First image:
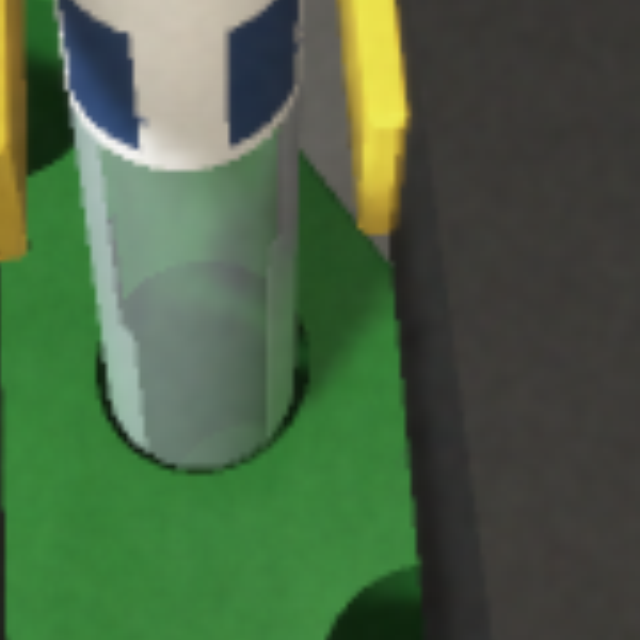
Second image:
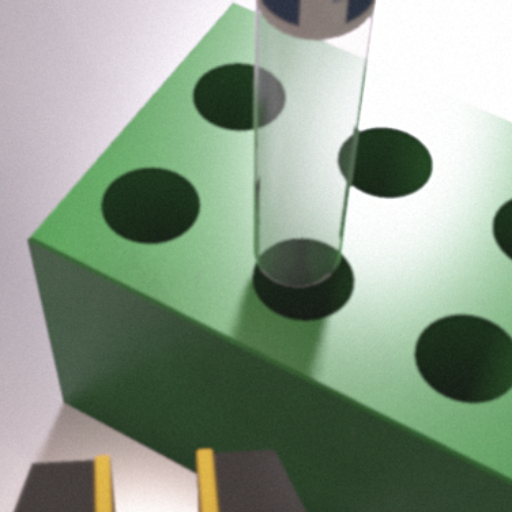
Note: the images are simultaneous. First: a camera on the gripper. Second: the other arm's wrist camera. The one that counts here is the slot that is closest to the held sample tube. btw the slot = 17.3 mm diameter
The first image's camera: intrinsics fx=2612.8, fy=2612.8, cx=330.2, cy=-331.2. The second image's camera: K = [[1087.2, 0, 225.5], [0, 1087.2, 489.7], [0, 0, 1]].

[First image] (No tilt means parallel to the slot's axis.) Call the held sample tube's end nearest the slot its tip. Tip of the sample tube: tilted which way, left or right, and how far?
5° to the left
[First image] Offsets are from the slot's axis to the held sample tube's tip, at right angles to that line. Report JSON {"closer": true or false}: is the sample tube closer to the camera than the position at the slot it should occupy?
{"closer": true}
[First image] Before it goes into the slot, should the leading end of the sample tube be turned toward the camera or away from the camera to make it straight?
away
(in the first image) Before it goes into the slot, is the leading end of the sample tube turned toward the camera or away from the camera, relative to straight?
toward
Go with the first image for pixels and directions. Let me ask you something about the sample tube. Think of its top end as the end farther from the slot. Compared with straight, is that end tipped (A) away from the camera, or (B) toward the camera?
A
